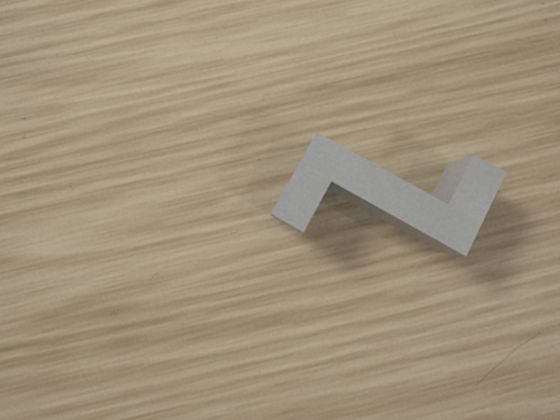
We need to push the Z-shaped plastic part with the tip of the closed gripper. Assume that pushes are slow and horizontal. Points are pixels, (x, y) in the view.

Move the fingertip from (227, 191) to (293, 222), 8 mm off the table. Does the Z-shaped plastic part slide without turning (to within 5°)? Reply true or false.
false
